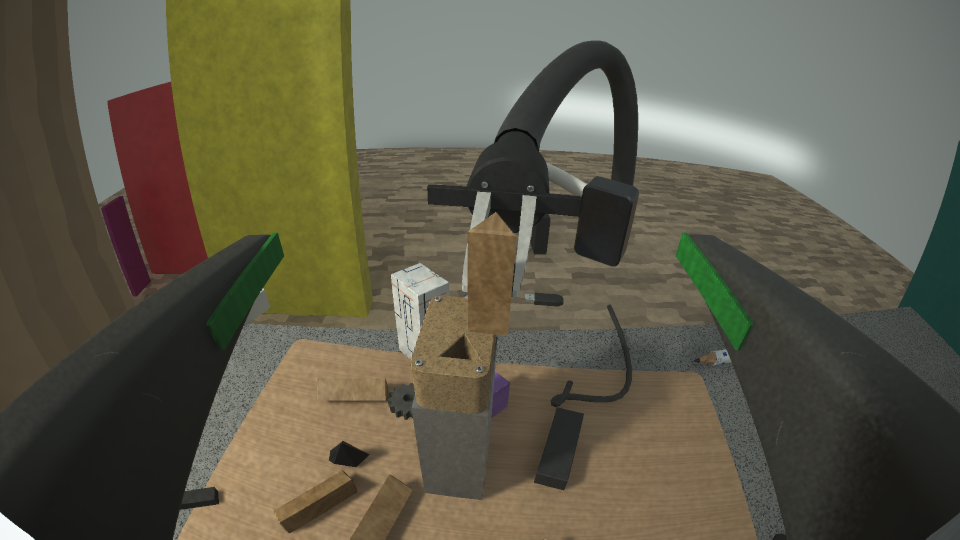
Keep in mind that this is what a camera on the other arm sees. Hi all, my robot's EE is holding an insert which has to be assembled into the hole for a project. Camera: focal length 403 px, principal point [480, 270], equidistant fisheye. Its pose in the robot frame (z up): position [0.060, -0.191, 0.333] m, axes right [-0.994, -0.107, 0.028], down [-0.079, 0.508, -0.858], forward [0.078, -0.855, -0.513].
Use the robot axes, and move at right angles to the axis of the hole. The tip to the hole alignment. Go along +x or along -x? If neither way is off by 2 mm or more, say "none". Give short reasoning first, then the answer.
Move right ≈ -15.6 mm, along [-0.99, -0.10, 0.01]
Move farther from the camera ≈ -9.7 mm, along [0.11, -0.99, 0.07]
x: -15.6 × -0.99 + -9.7 × 0.11 = 14.4 mm
Answer: +x
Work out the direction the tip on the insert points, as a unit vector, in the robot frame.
[0.00, -0.16, -0.99]
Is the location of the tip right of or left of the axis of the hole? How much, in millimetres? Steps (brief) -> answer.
Tip at [489, 326], hole at [461, 349]
Gap along the axis ≈ 9.4 mm
Pushed straight in, it lands at [488, 338]
Its miss has a component of 27.0 px right
Scale that way ≈ 1.73 px/mm
Offset = 27.0 / 1.73 = 15.6 mm
Answer: 15.6 mm right
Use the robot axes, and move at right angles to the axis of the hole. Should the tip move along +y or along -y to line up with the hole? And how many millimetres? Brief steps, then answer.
Move right ≈ -15.6 mm, along [-0.99, -0.10, 0.01]
Move farther from the camera ≈ -9.7 mm, along [0.11, -0.99, 0.07]
y: -15.6 × -0.1 + -9.7 × -0.99 = 11.2 mm
Answer: 11.2 mm +y
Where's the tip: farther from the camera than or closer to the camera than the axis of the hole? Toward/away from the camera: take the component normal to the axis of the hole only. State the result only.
Farther
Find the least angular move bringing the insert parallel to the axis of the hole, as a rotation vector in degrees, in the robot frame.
[5, 0, 0]
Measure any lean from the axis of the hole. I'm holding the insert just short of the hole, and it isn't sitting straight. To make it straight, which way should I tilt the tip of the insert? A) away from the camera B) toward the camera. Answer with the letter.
B
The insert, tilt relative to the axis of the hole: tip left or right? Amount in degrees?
0°
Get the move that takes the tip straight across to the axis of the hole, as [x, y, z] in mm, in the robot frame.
[14.5, 11.2, -0.8]
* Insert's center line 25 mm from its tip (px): [490, 295]
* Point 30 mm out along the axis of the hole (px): [460, 309]
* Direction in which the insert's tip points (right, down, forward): [-0.01, 0.76, 0.65]
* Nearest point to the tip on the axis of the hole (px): [461, 338]
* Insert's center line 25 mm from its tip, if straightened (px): [490, 292]
